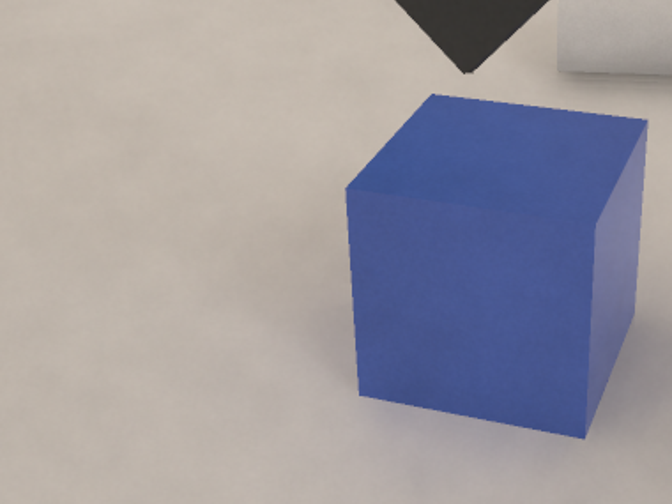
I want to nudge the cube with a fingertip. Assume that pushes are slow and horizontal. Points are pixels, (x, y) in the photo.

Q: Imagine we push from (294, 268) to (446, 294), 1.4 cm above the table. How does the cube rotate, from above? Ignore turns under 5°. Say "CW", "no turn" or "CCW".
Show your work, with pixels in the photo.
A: In the photo, it goes mostly right.
The center of mass is at (504, 257). Projected to the push's height, it's at (503, 303).
The push's line passes through the center of mass.
Pushing right, through the center of mass, slides it with almost no turn.
Answer: no turn
